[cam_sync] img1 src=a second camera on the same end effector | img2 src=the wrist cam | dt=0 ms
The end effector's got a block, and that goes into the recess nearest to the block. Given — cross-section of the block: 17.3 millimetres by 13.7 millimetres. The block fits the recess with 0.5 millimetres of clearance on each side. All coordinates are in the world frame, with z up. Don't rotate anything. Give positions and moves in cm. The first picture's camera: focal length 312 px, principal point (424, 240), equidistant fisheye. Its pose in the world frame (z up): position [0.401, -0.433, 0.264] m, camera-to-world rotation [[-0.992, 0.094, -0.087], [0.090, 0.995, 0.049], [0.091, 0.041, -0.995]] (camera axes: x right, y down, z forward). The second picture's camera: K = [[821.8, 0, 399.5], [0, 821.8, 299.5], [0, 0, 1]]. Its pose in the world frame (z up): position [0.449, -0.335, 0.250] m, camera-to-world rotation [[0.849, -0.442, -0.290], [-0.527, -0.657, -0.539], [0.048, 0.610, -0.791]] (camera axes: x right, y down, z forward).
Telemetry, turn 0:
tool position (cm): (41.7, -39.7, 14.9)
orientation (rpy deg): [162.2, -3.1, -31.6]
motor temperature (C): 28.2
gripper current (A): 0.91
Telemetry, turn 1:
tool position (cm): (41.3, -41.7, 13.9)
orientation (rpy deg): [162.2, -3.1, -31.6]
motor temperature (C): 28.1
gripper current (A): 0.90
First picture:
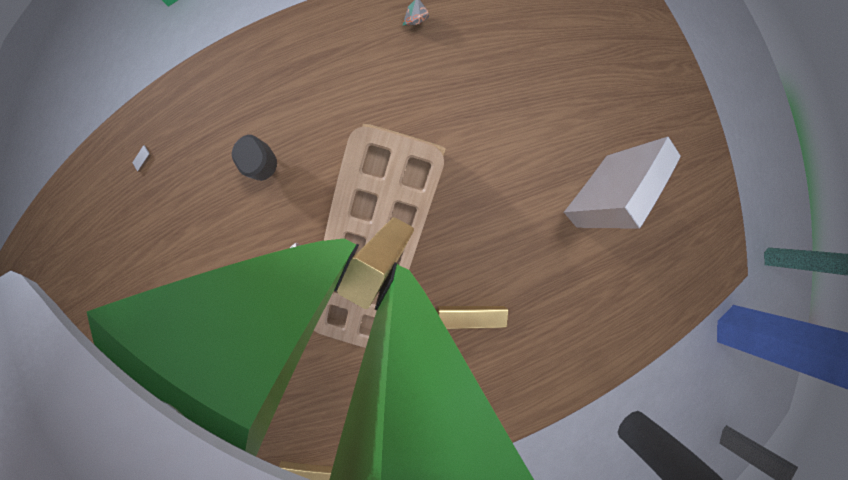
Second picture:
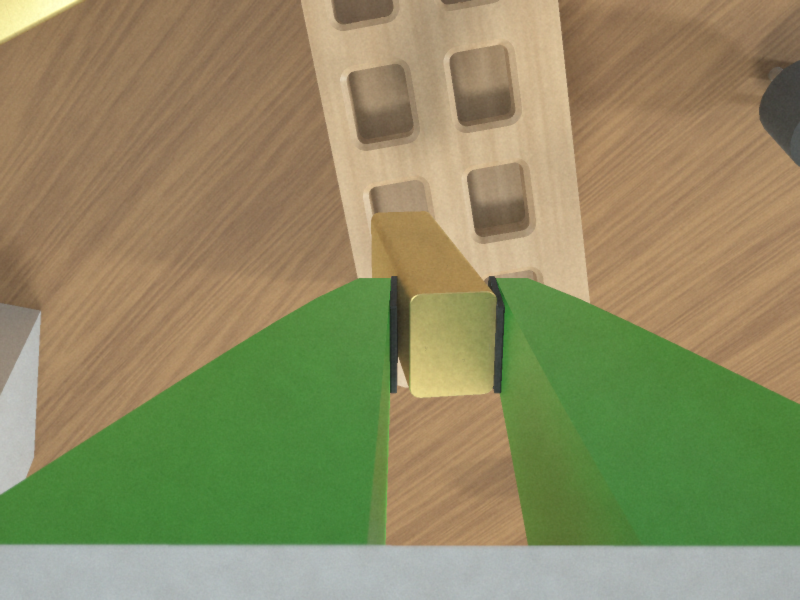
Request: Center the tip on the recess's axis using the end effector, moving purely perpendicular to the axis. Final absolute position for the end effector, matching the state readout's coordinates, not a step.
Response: (41.2, -41.8, 13.9)
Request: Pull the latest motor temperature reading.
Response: 28.1 C
